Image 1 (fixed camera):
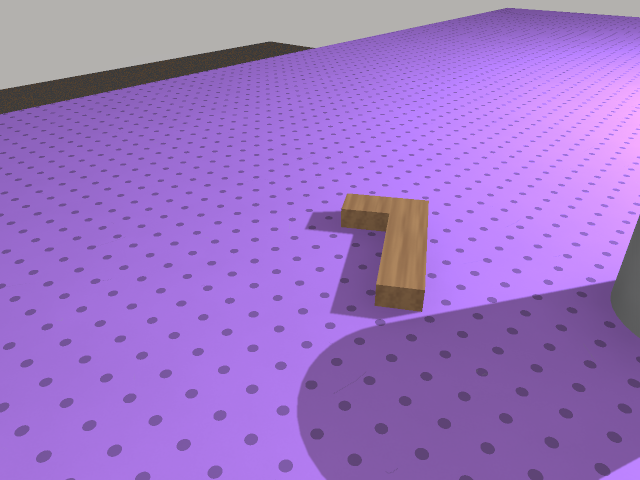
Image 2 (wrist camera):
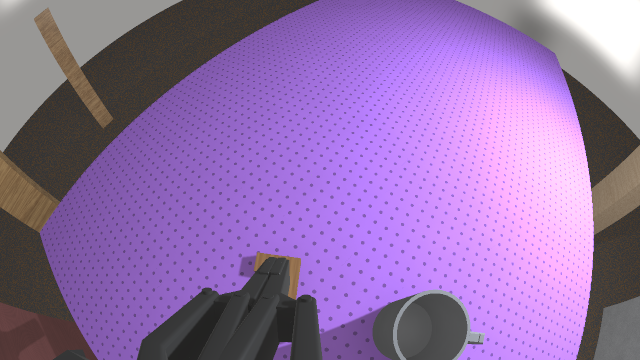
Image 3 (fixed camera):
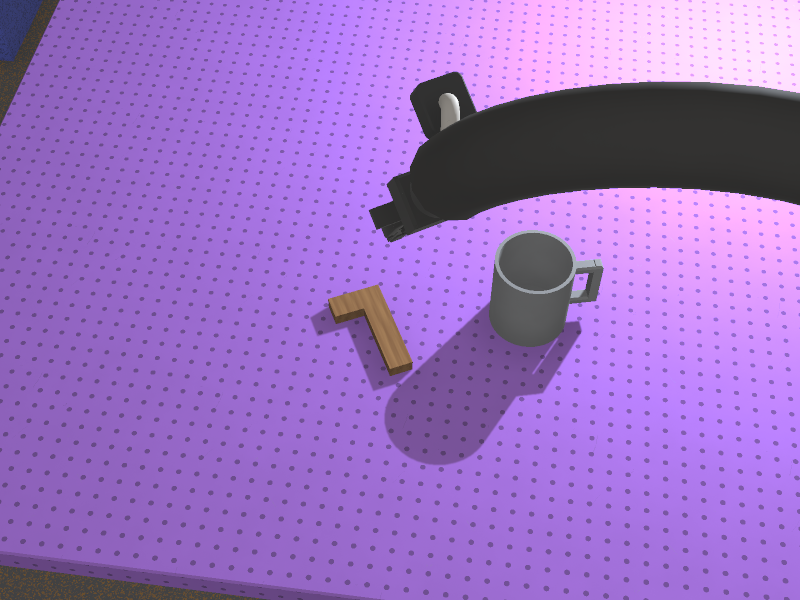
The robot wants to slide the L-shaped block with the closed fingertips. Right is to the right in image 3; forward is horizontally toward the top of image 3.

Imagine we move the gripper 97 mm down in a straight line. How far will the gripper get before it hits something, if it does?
All the way
